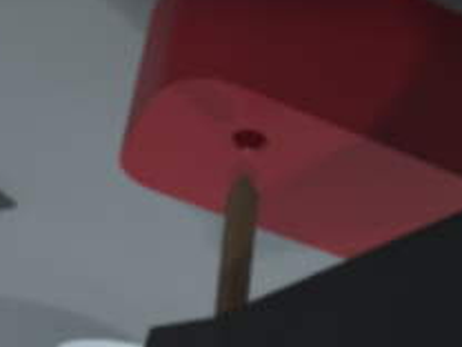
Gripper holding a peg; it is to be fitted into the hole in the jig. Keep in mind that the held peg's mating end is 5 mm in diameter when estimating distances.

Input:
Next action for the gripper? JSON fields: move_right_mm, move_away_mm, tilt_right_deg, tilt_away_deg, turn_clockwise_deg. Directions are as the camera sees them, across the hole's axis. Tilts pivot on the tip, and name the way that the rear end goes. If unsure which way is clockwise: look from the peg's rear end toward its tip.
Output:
{"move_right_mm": -0.3, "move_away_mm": -0.4, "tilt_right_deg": -5, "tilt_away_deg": -3, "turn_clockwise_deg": 0}
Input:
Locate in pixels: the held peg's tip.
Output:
(244, 178)
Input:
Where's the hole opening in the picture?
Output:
(248, 141)
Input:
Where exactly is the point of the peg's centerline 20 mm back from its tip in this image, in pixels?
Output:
(232, 298)
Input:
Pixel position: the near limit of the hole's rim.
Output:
(250, 131)
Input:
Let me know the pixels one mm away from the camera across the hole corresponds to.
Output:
3.8
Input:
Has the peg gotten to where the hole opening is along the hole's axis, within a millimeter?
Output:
No
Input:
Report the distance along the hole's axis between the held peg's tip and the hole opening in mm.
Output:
6.2 mm
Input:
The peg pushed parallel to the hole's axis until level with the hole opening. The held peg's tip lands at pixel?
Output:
(250, 143)
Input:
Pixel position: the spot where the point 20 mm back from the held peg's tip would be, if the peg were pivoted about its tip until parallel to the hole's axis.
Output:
(222, 294)
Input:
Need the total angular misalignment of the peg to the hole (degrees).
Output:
5.2 degrees
